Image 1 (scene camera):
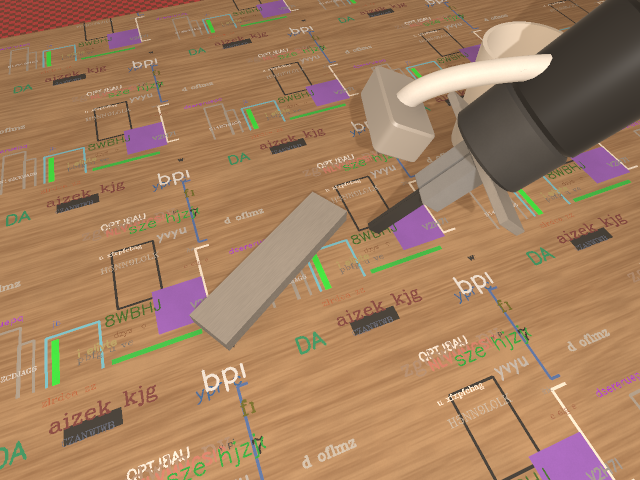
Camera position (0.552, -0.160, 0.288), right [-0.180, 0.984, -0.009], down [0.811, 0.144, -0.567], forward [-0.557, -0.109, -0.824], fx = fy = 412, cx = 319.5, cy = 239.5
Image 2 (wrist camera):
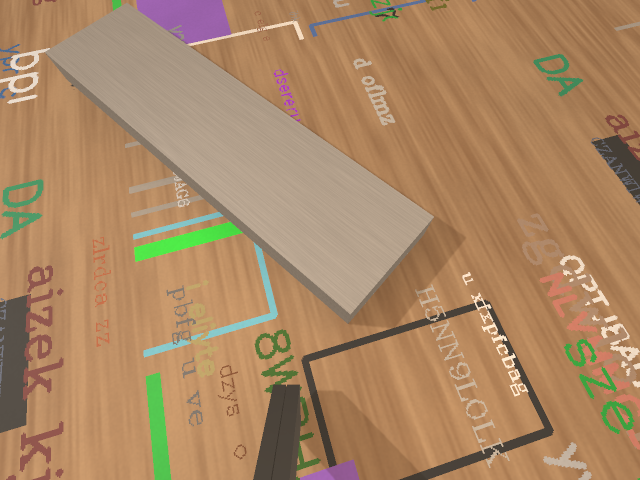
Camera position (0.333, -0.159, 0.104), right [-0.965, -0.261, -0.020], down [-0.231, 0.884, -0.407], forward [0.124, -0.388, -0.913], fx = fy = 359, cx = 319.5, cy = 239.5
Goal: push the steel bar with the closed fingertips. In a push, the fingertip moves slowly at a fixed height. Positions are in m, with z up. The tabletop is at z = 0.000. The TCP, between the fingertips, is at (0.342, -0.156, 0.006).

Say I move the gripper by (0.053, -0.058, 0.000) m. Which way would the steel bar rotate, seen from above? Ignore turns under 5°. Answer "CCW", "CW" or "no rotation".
no rotation

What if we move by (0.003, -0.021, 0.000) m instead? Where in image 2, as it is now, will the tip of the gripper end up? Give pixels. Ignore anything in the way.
(299, 315)
